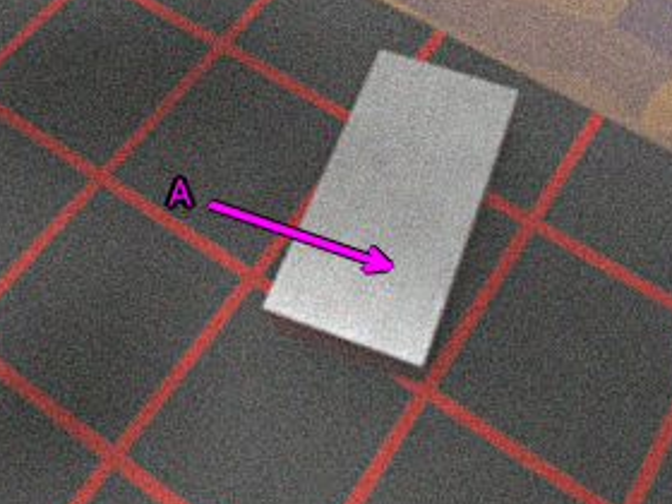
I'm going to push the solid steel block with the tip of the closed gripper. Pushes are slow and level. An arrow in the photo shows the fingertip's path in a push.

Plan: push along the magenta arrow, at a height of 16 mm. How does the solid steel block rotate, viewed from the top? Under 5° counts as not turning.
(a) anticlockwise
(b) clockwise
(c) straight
a
